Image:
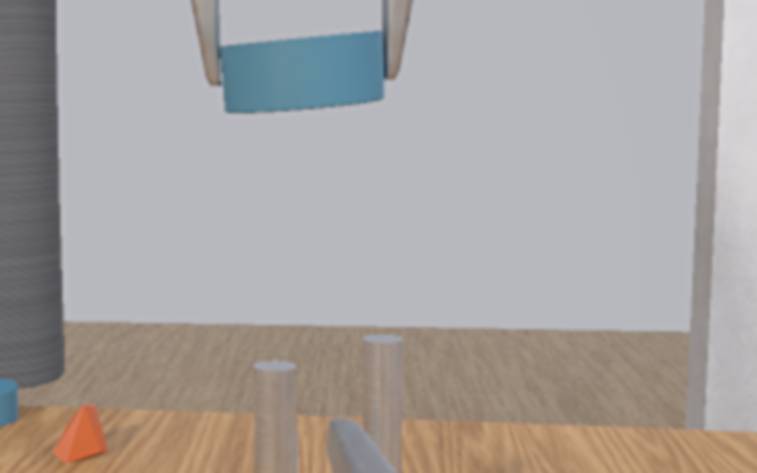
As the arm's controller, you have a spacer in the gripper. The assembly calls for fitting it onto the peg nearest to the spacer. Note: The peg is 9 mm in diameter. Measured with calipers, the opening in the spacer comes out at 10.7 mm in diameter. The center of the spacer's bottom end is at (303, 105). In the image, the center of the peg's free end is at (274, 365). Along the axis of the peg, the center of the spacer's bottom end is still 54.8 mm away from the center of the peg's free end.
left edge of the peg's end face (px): (253, 365)
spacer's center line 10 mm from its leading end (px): (300, 55)
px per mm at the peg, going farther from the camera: 1.1
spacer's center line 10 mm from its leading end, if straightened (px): (303, 55)
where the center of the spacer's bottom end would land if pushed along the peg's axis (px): (304, 367)
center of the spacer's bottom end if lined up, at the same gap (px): (272, 106)

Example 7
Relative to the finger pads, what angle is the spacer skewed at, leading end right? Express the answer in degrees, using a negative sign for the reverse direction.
3

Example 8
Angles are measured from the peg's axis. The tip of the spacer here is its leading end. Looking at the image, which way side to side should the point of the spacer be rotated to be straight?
Left

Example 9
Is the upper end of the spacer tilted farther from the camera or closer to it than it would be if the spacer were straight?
closer
